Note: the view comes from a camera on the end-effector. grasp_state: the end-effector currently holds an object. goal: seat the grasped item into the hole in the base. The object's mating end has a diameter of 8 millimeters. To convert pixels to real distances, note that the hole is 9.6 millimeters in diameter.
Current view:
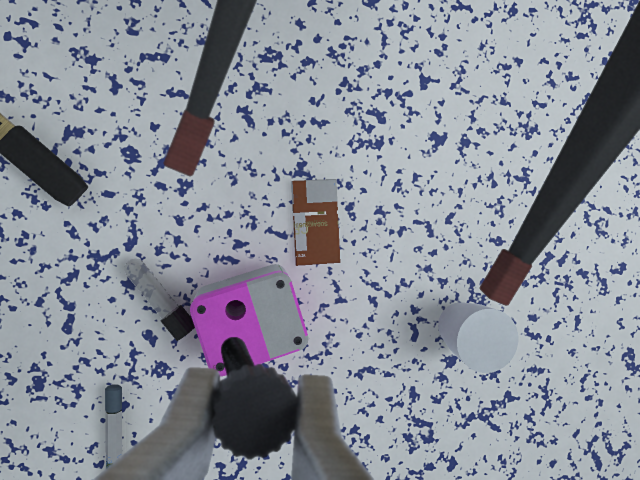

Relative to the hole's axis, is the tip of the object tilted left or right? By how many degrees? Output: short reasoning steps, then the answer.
Tip at [233, 348]
50 mm back along its center line: [255, 412]
If it were straight, that would be at [228, 412]
The difference has a component of 26.7 px right
At about 4.59 px/mm, that's 26.7 / 4.59 = 5.8 mm
Its rear end leans asin(5.8 / 50) = 7° that way, so its tip points left
So: left, 7°

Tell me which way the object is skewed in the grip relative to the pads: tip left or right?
left

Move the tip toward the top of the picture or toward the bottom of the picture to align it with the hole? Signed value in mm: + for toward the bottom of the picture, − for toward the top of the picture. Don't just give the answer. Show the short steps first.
Tip at [233, 348], hole at [235, 310]
Gap along the axis ≈ 81.7 mm
Pushed straight in, it lands at [236, 299]
Its miss has a component of 10.7 px toward the top of the picture
Scale that way ≈ 2.12 px/mm
Offset = 10.7 / 2.12 = 5.0 mm
So: 5.0

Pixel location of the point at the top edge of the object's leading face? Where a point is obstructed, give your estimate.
[233, 336]

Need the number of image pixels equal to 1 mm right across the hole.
2.2
